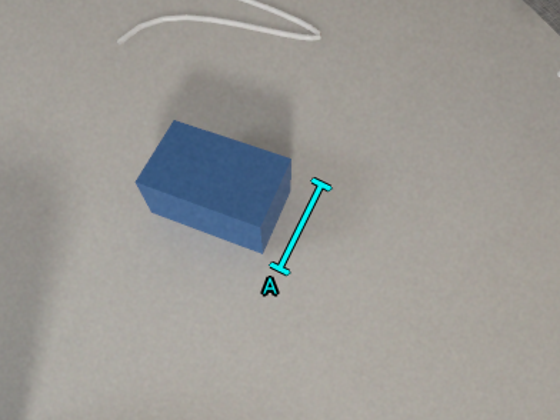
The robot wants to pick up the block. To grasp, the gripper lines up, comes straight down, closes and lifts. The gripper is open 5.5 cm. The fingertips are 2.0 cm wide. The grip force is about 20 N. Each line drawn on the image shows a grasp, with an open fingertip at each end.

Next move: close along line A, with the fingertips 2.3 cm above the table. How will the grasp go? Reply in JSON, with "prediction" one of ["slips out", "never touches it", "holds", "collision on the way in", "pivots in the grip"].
{"prediction": "never touches it"}
